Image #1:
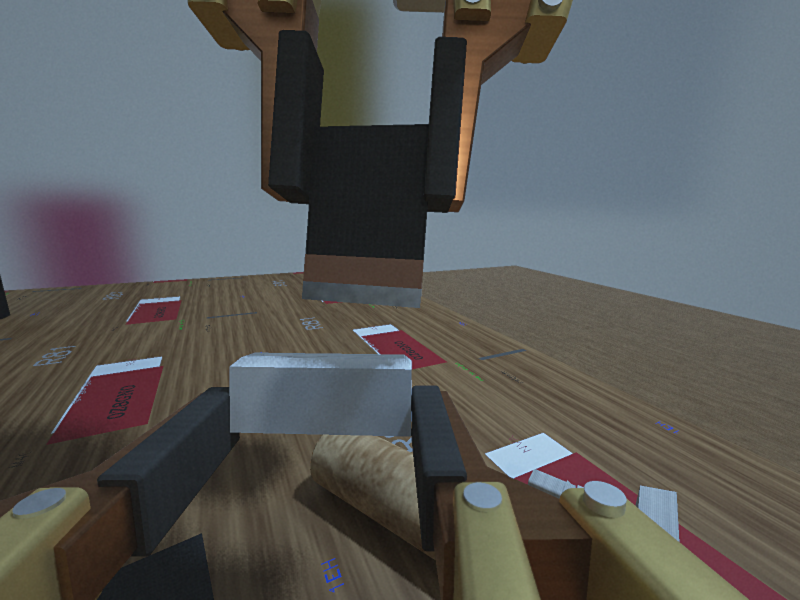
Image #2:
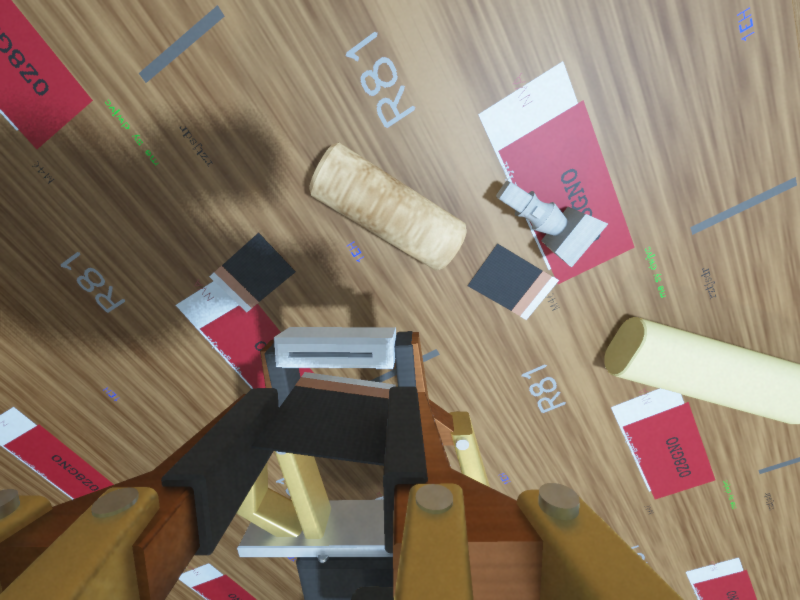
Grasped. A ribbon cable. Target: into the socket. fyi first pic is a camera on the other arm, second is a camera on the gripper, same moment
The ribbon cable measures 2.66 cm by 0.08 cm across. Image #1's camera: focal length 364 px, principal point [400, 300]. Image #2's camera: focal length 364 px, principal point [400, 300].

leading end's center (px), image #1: [359, 303]
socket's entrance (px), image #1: [322, 355]
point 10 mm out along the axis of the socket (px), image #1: [322, 311]
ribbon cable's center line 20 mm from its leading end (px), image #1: [366, 211]
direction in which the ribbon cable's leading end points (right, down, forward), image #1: [-0.07, 1.00, 0.01]
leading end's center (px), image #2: [350, 379]
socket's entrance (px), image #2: [330, 354]
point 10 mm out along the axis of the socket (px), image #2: [321, 365]
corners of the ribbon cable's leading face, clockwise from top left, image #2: [305, 372], [394, 384], [393, 386], [305, 374]
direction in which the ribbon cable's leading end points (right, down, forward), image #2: [0.00, -0.16, 0.99]
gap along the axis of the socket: 12.1 mm
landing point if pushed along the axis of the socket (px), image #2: [357, 365]
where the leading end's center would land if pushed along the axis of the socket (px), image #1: [359, 359]

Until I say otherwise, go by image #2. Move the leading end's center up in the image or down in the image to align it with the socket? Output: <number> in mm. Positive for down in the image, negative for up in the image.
-3.4

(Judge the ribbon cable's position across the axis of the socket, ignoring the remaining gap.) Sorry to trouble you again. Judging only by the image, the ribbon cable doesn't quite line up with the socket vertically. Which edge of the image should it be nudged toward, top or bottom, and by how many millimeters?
Top, 3.4 mm

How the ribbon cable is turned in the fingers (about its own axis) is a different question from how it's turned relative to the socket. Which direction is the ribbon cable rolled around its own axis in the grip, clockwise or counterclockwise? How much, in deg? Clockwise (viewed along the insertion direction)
9 degrees clockwise

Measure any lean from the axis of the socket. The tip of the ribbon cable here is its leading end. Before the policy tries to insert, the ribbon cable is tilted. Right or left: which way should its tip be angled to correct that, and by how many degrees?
Right, 4 degrees

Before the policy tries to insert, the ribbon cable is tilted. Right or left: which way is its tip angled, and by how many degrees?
Left, 4 degrees

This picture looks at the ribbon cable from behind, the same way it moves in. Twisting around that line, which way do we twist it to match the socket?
Counterclockwise.

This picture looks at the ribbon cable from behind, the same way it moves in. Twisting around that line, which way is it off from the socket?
Clockwise.

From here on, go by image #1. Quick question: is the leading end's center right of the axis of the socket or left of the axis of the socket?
right

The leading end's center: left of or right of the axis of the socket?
right
